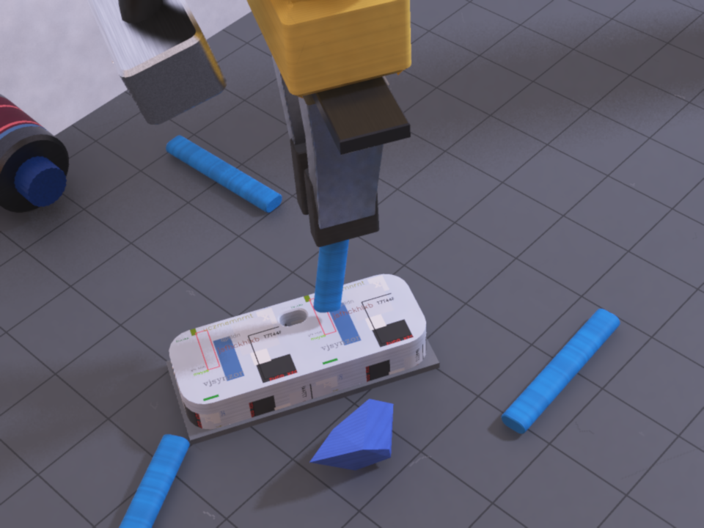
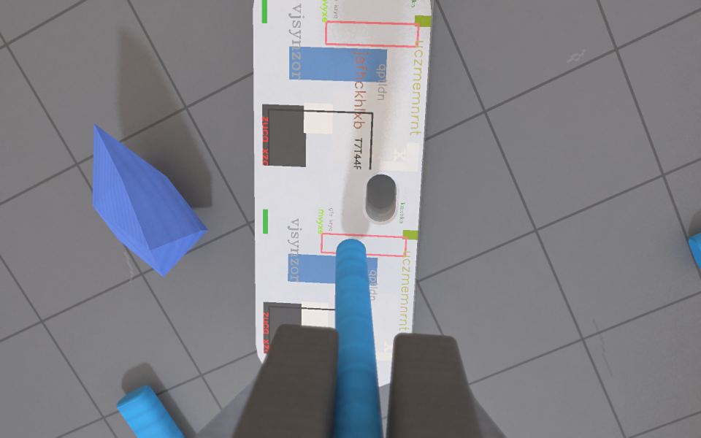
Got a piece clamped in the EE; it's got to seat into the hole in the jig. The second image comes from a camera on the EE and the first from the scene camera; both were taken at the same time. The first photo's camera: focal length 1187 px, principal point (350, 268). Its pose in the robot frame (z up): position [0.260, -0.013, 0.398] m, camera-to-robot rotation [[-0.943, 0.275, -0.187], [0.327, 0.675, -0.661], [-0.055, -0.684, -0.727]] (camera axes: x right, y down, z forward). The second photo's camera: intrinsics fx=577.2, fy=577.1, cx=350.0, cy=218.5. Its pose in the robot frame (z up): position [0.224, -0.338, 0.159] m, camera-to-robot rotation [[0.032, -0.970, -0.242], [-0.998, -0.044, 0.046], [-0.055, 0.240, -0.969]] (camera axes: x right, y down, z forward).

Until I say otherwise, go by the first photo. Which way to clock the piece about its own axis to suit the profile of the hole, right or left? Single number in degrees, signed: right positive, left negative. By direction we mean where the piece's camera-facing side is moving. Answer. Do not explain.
1

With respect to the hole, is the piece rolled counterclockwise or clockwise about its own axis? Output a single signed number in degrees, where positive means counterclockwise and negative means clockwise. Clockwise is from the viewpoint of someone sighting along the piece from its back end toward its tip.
-1

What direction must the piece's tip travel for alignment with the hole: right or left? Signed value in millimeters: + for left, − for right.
14.6

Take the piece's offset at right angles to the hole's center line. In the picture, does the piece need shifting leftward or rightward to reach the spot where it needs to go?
It needs shifting leftward.

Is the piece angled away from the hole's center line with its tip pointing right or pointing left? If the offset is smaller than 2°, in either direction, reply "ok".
Left

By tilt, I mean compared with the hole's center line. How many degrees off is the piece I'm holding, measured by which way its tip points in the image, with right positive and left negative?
-10°

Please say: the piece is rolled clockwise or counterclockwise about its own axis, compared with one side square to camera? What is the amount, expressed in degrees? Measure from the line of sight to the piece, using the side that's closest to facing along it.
Counterclockwise, 21°

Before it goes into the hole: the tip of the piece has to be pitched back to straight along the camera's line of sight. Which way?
Away from the lens

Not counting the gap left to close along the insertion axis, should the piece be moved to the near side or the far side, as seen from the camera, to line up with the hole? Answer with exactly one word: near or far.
far
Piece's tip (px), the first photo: (326, 307)
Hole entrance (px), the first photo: (293, 317)
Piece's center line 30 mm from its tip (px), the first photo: (333, 250)
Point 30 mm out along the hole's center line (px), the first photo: (286, 268)
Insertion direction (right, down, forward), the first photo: [0.06, 0.68, 0.73]
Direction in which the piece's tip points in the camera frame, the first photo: [-0.10, 0.78, 0.62]
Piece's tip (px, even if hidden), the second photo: (350, 259)
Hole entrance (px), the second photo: (380, 198)
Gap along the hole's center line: 7.5 mm
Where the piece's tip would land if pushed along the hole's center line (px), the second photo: (352, 250)
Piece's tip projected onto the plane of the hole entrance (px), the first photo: (328, 319)

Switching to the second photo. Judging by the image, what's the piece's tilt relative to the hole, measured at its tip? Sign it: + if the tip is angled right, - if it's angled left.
-4°
